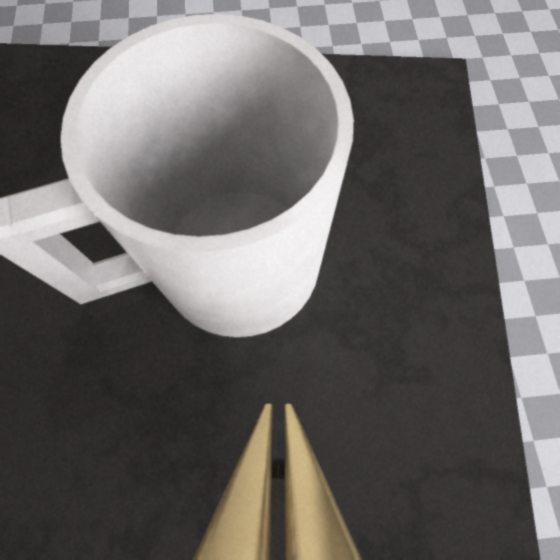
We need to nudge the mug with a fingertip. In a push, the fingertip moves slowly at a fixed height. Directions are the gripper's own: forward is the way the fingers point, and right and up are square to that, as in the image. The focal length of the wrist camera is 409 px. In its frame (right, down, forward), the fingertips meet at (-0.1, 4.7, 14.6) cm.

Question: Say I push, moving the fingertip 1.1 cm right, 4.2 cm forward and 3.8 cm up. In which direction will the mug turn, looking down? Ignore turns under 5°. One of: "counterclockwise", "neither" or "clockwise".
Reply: counterclockwise

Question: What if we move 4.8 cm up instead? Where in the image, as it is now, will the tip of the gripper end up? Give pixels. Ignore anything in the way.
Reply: (279, 296)

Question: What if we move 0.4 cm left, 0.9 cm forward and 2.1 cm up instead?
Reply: (267, 348)

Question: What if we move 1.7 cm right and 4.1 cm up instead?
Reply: (334, 315)

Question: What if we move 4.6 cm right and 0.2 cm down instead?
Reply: (407, 417)
